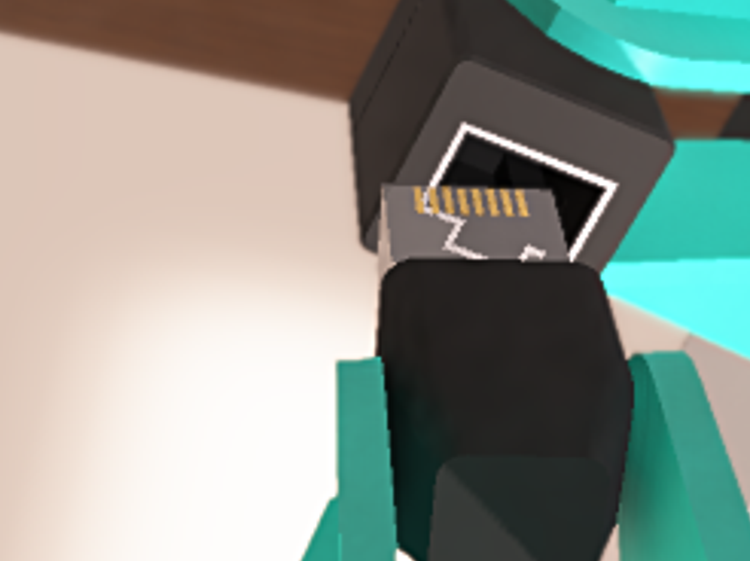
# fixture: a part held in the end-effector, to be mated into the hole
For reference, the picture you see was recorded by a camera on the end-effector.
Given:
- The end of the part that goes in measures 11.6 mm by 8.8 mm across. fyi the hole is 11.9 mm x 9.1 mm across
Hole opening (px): x=516, y=196
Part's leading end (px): x=463, y=227
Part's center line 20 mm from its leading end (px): x=493, y=394
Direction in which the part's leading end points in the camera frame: [-0.04, -0.45, 0.89]
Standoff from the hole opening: 9.6 mm
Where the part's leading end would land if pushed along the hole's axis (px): x=451, y=162
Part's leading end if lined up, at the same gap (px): x=532, y=263
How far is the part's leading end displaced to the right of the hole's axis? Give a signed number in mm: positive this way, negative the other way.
-4.2
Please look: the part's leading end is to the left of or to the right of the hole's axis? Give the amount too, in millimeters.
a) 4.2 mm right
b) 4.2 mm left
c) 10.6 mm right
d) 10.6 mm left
b
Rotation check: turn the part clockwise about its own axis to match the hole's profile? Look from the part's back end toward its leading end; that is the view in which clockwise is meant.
Yes
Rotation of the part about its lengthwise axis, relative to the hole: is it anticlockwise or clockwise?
Anticlockwise
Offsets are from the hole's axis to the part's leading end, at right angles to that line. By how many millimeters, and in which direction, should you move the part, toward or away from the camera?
4.0 mm away from the camera
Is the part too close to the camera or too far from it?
Too close
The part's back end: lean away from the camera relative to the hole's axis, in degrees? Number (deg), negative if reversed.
0.0
